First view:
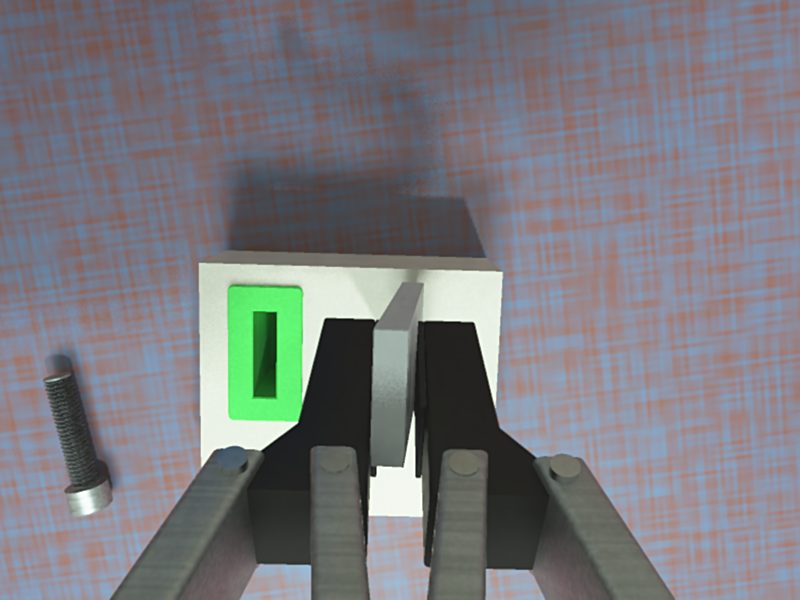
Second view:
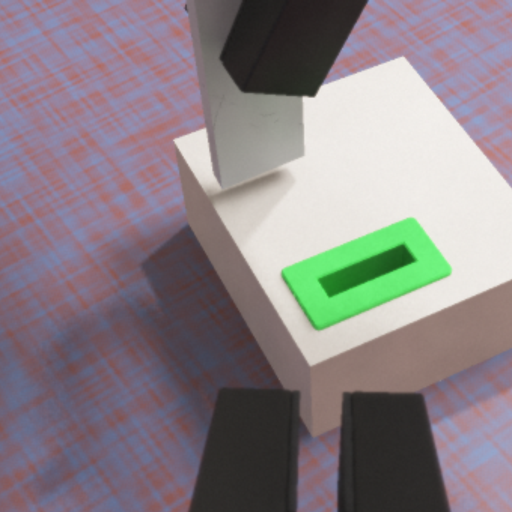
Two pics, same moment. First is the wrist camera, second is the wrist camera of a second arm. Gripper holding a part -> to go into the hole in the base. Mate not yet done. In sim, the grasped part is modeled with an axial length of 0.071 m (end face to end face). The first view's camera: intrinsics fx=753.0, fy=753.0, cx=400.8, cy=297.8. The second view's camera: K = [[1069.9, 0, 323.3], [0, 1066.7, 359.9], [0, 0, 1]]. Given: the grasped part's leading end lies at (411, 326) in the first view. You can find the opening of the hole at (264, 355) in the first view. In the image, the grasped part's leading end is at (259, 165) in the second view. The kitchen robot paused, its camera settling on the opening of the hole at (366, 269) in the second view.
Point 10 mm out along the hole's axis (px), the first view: (257, 364)
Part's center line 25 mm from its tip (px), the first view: (406, 344)
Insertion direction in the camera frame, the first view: [-0.01, -0.16, 0.99]
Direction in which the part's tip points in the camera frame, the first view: [0.06, -0.12, 0.99]
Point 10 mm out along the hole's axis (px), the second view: (367, 241)
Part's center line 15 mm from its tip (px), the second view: (255, 123)
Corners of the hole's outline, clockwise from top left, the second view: (316, 278), (403, 242), (416, 260), (328, 297)
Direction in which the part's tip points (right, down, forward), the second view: [0.01, 0.47, 0.88]
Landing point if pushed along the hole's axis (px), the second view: (260, 176)
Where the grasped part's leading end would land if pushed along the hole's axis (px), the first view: (411, 323)
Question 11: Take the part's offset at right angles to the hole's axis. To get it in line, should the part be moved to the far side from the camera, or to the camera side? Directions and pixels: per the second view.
To the camera side, 29 mm.
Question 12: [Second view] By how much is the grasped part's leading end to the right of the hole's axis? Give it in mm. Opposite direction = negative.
-24
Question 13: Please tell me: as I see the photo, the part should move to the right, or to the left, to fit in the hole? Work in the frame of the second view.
To the right
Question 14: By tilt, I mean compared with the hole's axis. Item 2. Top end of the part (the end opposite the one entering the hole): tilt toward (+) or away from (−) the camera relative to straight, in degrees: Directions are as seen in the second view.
5°
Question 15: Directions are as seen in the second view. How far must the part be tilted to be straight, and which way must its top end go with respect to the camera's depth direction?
5 degrees, top end away from the camera
